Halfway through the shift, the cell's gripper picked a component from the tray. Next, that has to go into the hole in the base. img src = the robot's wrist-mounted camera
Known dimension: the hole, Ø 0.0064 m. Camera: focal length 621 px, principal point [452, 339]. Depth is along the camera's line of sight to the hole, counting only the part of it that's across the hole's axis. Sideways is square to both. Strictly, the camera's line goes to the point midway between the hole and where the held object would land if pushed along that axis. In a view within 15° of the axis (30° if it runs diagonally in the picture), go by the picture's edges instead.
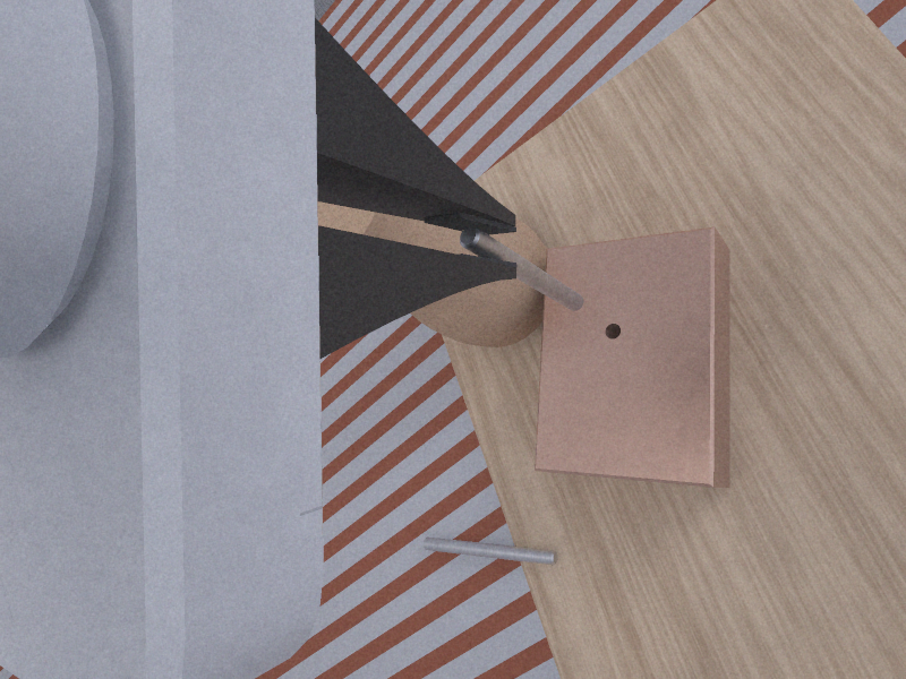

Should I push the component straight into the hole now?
Not yet. Shift the component 2.1 mm down in the image. Then guide it straight in.

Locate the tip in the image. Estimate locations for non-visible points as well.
[576, 302]

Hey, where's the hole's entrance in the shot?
[612, 331]

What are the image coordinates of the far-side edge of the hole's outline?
[606, 327]

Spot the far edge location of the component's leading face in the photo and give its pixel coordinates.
[571, 299]

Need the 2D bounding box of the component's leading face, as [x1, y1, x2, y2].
[570, 296, 582, 309]

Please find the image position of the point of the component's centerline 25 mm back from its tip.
[545, 283]

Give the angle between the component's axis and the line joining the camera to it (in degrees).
27

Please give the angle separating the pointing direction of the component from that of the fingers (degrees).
13

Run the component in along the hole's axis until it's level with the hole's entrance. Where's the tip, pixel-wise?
[616, 327]
